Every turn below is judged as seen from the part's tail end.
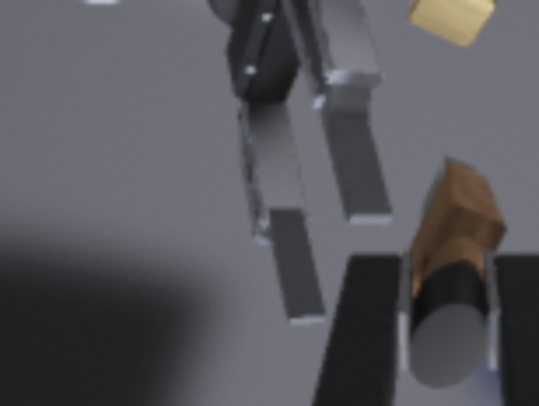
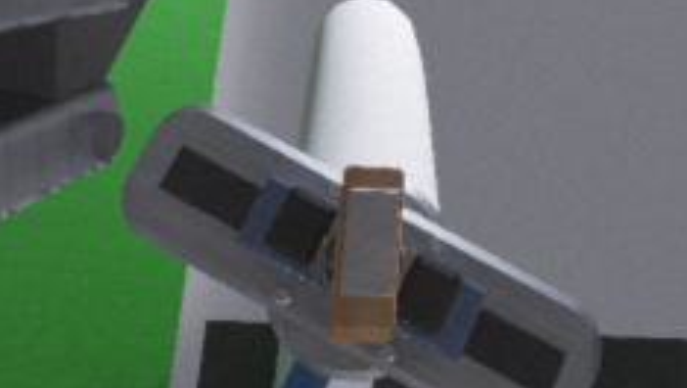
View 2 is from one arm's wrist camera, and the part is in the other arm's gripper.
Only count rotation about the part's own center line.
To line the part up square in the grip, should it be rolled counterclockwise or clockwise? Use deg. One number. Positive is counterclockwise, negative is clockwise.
24
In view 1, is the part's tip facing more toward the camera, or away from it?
Away
